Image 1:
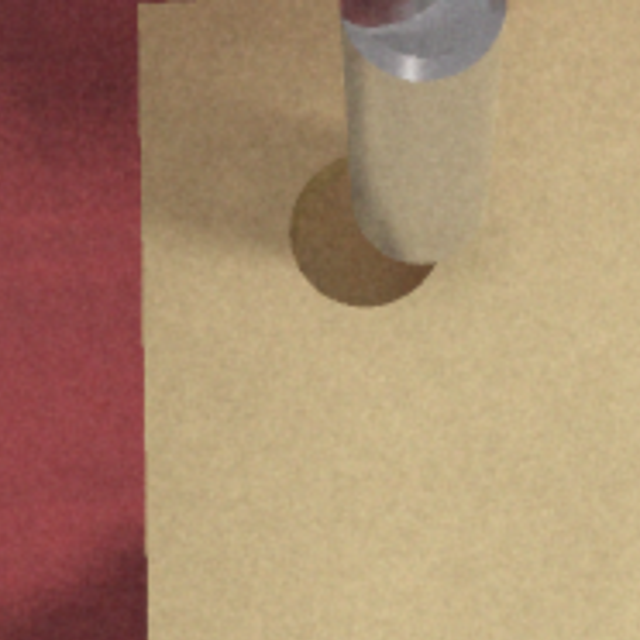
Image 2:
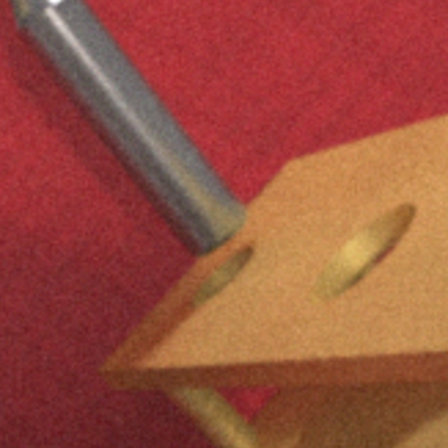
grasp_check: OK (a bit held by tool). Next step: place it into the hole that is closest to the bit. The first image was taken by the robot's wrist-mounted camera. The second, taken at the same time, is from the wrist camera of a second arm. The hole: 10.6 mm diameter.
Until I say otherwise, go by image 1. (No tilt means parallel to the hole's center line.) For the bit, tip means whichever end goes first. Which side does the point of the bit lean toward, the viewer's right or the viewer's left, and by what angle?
The viewer's left, 5°

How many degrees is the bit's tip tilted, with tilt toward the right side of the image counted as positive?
-5°

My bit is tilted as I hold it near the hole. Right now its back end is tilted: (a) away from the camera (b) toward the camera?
b

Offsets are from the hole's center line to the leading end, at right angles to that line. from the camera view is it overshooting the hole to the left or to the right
to the right

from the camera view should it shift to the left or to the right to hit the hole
to the left

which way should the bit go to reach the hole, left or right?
left
